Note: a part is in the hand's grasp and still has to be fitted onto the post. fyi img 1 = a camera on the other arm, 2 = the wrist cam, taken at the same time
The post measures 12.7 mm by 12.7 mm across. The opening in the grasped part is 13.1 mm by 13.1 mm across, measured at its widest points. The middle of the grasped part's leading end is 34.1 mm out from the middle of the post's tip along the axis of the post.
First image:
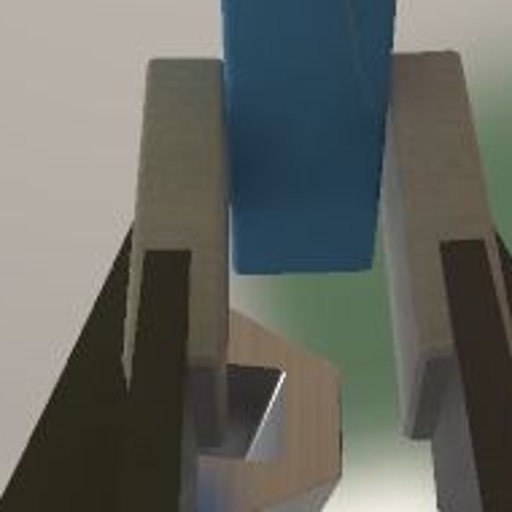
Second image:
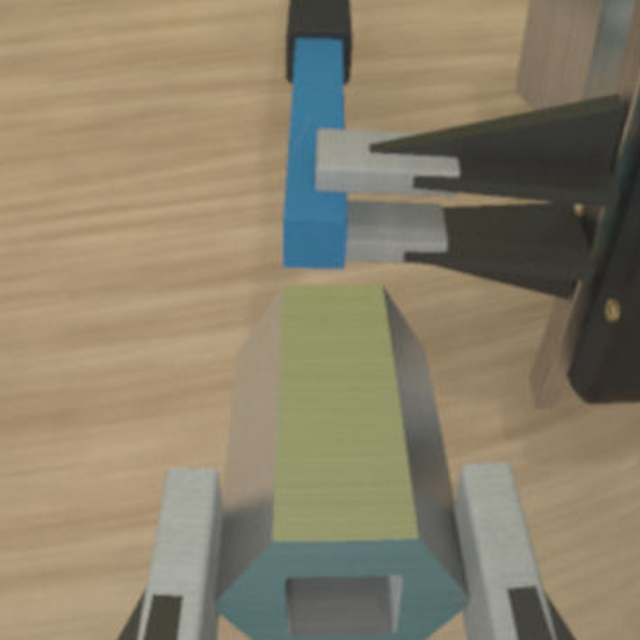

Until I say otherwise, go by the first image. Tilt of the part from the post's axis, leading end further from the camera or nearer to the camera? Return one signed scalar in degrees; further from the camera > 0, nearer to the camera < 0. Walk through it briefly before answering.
Leading end at [226, 409]
20 mm back along its center line: [198, 478]
If it were straight, that would be at [230, 477]
The difference has a component of 2.6 px nearer to the camera
At about 6.71 px/mm, that's 2.6 / 6.71 = 0.4 mm
Its rear end leans asin(0.4 / 20) = 1° that way, so its leading end points further from the camera
=> +1

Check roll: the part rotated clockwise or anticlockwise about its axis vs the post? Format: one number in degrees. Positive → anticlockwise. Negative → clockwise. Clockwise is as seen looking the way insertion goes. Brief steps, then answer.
Across its leading end, its midline runs from [108, 394] to [341, 419]
Matched to the post, that would run from [108, 397] to [341, 416]
So it's rolled about 2° anticlockwise
=> +2

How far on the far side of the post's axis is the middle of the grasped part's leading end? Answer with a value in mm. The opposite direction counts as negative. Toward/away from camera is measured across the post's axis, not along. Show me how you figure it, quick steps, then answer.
The first image: leading end at [226, 409], post at [300, 220]
The second image: leading end at [331, 351], post at [314, 245]
Let g be the gap along the axis, d the offset away from the first image's camera, and s the offset to the right in the first image
s ≈ -7.8 mm
In the first image it looks 23.1 mm out along the axis: 0.59 g - 0.8 d - 0.04 s = 23.1
In the second image it looks 3.2 mm across the axis (right is positive): -1.0 d - 0.01 s = 3.2
Solving: g = 34.4 mm, d = -3.1 mm
=> -3.1

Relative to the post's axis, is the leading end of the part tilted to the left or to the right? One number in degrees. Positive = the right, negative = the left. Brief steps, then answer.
Leading end at [226, 409]
20 mm back along its center line: [198, 478]
If it were straight, that would be at [230, 477]
The difference has a component of 31.9 px to the left
At about 8.15 px/mm, that's 31.9 / 8.15 = 3.9 mm
Its rear end leans asin(3.9 / 20) = 11° that way, so its leading end points to the right
=> +11
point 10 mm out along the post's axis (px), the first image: [299, 276]
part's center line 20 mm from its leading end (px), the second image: [335, 437]
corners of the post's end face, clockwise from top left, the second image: [282, 220], [348, 222], [344, 269], [282, 267]
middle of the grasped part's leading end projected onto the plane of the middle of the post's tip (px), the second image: [331, 216]
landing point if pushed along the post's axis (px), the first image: [216, 246]

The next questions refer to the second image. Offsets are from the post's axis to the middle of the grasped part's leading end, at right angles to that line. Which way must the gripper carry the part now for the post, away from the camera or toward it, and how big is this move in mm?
Away from the camera, 7.8 mm.
